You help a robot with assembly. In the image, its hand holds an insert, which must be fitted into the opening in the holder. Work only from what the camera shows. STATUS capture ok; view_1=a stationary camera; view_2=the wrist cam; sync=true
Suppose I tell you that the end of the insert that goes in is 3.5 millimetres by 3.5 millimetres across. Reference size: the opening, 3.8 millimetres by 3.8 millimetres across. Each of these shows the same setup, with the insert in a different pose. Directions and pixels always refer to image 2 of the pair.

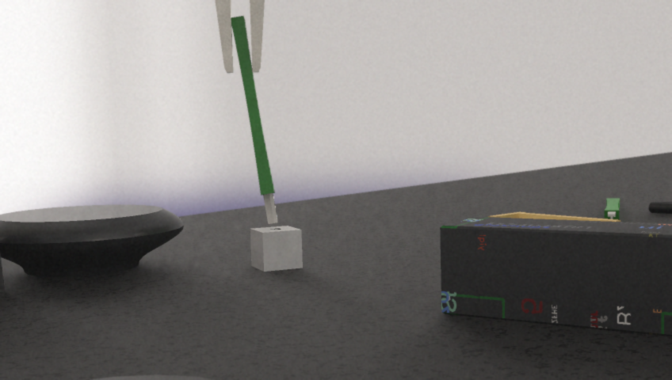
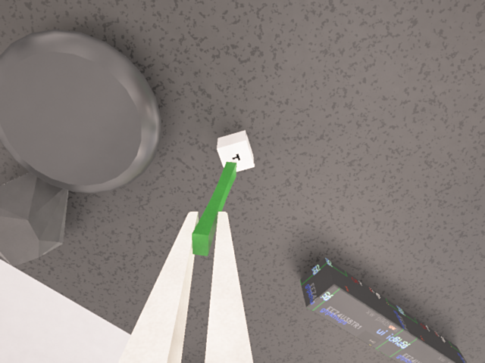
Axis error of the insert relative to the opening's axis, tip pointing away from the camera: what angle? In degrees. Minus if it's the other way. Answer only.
6
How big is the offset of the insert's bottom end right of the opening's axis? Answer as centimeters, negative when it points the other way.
-0.1
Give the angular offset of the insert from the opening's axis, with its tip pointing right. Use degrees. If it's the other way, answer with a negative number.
8
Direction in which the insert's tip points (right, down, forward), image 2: [0.11, -0.37, 0.92]
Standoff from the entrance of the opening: 0.2 cm

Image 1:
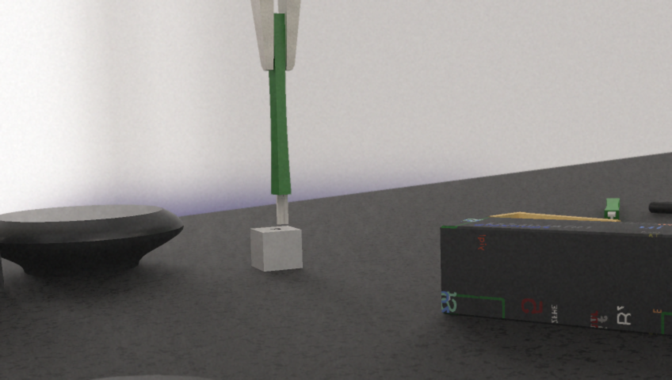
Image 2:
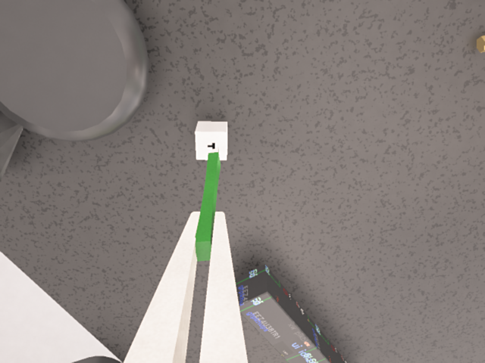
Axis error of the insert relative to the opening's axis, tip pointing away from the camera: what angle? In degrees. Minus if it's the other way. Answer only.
2
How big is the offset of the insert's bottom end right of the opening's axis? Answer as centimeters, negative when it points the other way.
0.2
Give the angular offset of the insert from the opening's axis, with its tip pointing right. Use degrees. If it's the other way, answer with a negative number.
0
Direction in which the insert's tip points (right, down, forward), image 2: [-0.02, -0.47, 0.88]
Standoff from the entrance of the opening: 0.2 cm

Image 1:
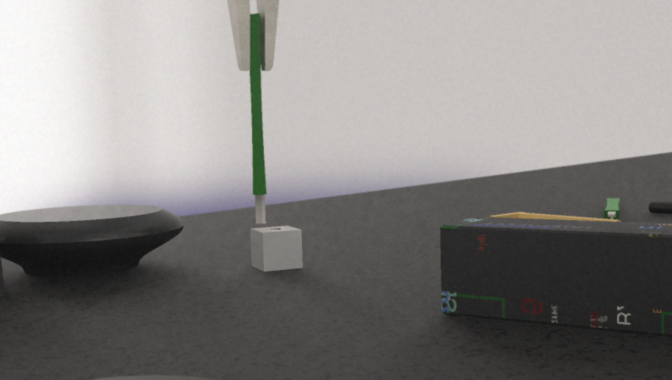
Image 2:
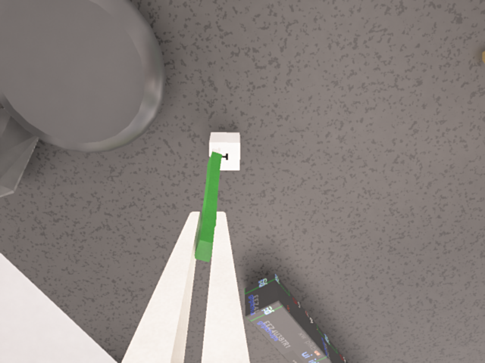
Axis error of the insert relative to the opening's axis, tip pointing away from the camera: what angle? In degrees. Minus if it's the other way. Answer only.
0
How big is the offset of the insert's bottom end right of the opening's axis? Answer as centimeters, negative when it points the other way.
-0.4
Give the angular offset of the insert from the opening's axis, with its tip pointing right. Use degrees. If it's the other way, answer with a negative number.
0
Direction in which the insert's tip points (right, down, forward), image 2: [-0.02, -0.47, 0.88]
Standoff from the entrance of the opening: 0.2 cm

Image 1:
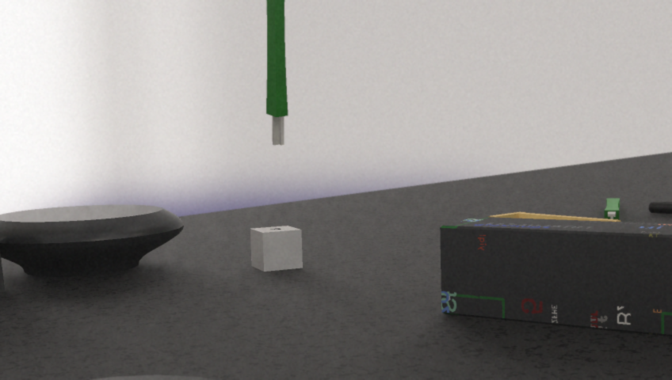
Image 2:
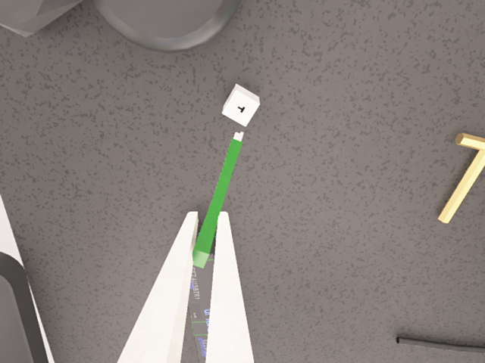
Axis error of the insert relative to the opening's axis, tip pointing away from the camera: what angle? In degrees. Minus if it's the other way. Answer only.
-9
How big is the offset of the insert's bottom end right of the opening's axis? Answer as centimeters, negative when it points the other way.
0.0
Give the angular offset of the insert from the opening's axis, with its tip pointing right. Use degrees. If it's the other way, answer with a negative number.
8
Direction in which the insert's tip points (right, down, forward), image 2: [0.15, -0.60, 0.79]
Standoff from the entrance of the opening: 3.1 cm
